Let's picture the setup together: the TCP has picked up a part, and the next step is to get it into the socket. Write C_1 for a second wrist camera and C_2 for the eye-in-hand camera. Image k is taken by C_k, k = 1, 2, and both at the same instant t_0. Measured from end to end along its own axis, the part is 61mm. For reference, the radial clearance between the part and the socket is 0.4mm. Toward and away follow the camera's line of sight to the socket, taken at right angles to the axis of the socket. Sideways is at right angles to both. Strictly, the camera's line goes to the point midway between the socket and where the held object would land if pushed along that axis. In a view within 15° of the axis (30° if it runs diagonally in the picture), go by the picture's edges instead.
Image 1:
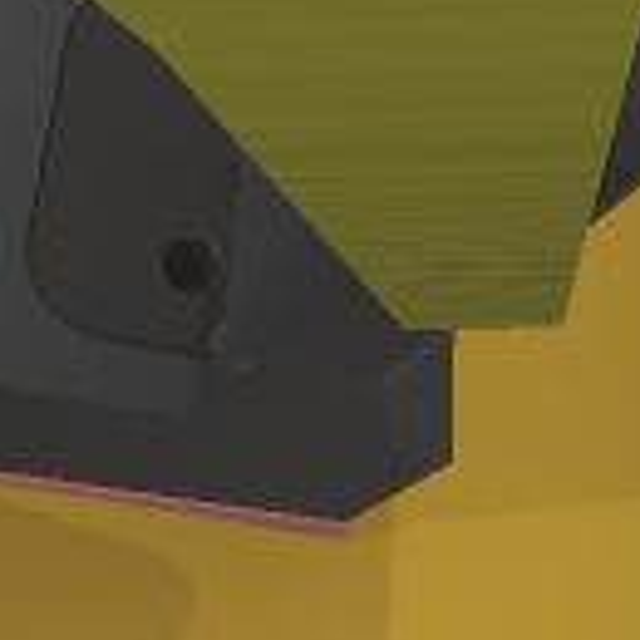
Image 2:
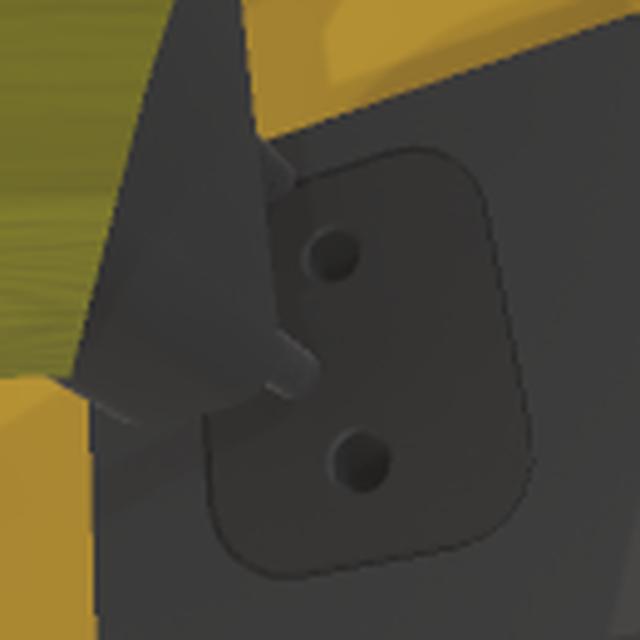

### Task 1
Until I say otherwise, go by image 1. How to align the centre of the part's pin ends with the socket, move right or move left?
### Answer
Left
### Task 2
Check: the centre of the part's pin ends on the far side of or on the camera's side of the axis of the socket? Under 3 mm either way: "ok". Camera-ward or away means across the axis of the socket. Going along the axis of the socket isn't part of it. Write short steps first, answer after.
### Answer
Image 1: tip at [243, 248], socket at [204, 168]
Image 2: tip at [286, 276], socket at [344, 353]
Let g be the gap along the axis, d the offset away from image 1's camera, and s the offset to the right in image 1
s ≈ 7.5 mm
In image 1 it looks -3.2 mm out along the axis: 0.54 g + 0.84 d - 0.04 s = -3.2
In image 2 it looks 8.0 mm out along the axis: 0.52 g - 0.22 d + 0.83 s = 8.0
Solving: g = 1.5 mm, d = -4.4 mm
Answer: Camera's side
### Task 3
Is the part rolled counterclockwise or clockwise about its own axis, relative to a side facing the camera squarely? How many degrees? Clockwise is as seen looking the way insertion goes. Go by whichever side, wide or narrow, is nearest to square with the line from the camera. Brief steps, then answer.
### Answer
Across its tip, its midline runs from [220, 243] to [265, 253]
Square to the camera, that would run from [225, 233] to [260, 263]
So it's rolled about 32° counterclockwise
Answer: Counterclockwise, 32°
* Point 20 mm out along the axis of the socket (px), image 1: [292, 68]
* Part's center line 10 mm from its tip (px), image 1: [283, 202]
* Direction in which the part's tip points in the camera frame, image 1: [-0.49, 0.49, 0.72]
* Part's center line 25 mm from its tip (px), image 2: [149, 159]
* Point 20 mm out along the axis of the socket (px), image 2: [232, 269]
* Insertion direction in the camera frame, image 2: [0.57, 0.44, 0.69]
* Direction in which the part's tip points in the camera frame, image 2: [0.54, 0.45, 0.72]
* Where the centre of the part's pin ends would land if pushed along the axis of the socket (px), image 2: [294, 282]
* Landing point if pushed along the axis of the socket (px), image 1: [236, 255]
